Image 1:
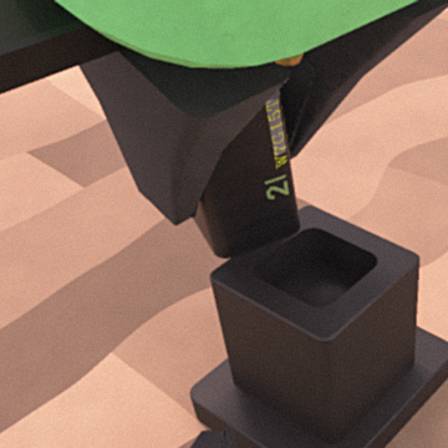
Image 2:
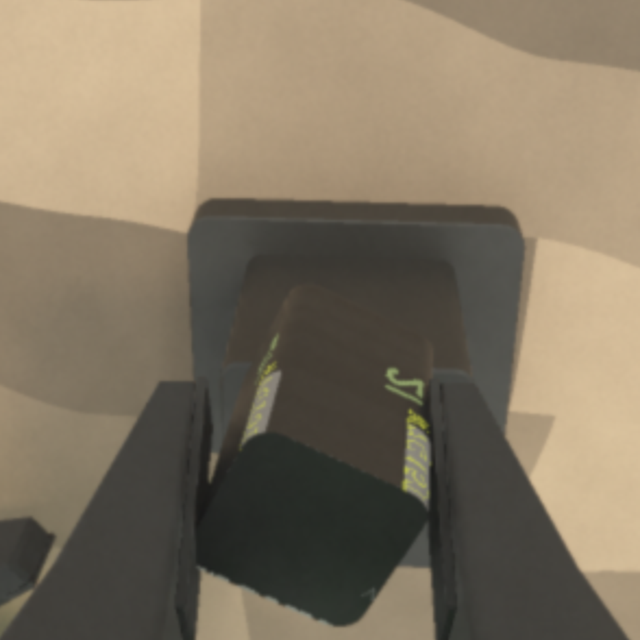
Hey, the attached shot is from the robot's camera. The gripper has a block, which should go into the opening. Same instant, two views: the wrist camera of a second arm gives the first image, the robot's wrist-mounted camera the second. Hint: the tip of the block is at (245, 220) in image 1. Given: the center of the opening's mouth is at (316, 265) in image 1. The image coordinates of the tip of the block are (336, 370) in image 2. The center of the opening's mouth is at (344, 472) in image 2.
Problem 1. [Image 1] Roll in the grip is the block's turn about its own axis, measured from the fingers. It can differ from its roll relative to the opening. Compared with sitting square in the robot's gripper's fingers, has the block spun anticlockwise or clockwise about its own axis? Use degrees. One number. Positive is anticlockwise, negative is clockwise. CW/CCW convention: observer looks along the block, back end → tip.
-24
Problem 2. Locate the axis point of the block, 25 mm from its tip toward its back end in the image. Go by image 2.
(311, 503)
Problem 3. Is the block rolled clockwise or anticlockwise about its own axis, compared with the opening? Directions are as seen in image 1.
Clockwise
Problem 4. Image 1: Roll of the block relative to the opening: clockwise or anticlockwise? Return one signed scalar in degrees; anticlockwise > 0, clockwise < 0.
-25
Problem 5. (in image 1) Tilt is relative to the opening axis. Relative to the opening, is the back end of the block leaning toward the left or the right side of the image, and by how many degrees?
Toward the left side, 3 degrees
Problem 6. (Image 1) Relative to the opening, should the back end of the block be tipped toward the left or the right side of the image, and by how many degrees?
Toward the right side, 3 degrees
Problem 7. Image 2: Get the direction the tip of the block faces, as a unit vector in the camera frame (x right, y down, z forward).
[0.10, -0.44, 0.89]
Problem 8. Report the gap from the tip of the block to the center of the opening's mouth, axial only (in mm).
4 mm
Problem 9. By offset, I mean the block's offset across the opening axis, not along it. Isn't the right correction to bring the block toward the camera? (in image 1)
Yes
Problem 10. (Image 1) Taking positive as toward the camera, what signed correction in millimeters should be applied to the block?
+12 mm
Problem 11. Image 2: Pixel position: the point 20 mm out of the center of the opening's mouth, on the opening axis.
(340, 579)
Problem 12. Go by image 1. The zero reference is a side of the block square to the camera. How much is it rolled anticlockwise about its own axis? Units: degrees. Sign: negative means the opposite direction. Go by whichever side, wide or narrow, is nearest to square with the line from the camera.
14
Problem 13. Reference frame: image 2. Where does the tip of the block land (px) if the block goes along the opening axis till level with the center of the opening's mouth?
(336, 353)
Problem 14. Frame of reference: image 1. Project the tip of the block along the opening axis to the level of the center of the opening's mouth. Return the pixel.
(248, 235)
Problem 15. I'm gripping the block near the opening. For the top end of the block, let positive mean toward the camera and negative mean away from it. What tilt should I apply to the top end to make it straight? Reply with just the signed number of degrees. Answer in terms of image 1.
-3
